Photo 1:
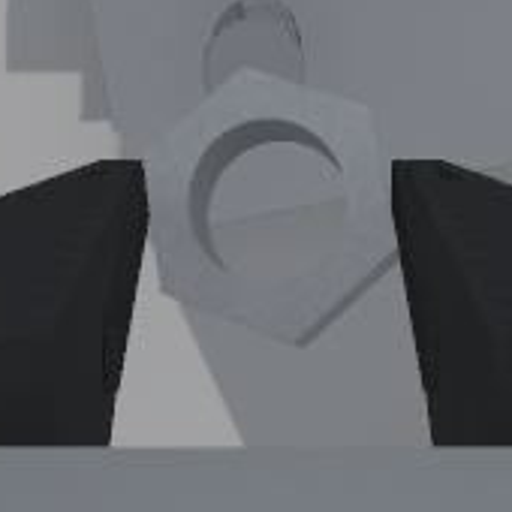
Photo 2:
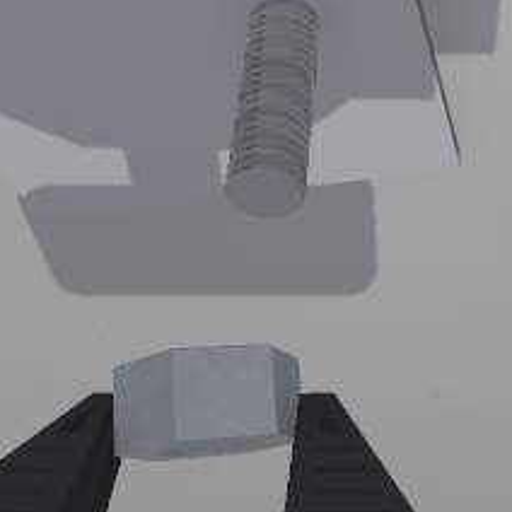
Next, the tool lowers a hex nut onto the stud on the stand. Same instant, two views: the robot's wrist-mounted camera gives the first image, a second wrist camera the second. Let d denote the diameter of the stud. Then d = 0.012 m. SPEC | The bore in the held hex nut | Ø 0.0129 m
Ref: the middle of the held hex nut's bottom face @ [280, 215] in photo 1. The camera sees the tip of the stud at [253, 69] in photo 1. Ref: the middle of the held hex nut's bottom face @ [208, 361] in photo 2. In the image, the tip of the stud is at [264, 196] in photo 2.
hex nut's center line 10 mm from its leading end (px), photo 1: [267, 199]
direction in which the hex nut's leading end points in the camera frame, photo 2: [-0.12, -0.94, 0.32]
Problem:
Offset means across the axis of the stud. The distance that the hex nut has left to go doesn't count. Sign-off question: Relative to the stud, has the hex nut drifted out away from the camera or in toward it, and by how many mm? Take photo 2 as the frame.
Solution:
In toward the camera, 8.0 mm
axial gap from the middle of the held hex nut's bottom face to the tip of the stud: 32.5 mm
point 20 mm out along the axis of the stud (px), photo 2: [251, 312]
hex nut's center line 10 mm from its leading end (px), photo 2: [212, 446]
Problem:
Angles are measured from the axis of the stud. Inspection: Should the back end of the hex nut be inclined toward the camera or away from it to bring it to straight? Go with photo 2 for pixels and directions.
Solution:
The back end should be inclined 19° toward the camera.
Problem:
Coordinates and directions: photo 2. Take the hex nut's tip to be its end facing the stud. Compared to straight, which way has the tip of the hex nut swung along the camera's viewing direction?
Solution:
Toward the camera
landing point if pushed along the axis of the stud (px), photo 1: [278, 147]
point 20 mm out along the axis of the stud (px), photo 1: [250, 94]
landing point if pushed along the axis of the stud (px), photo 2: [237, 157]
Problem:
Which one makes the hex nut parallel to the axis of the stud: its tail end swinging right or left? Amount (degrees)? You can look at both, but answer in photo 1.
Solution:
right, 7°
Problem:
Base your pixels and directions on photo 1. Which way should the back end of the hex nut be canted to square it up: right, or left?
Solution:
It should be canted right.
